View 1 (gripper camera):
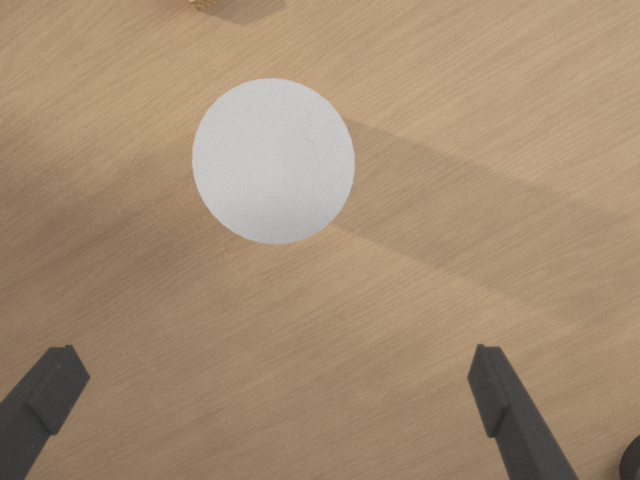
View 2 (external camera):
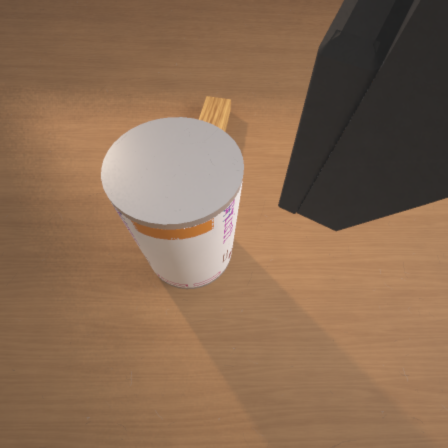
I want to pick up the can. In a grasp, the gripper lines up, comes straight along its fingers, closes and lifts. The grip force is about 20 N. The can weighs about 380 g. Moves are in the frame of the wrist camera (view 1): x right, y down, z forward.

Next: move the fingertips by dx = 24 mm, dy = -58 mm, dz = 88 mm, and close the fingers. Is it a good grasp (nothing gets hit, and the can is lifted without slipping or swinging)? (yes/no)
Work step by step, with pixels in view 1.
Open fingertips: (234, 192) and (450, 190)
Their height above the table: 92 mm
Way in: a finger hits the can at (227, 226).
Answer: no
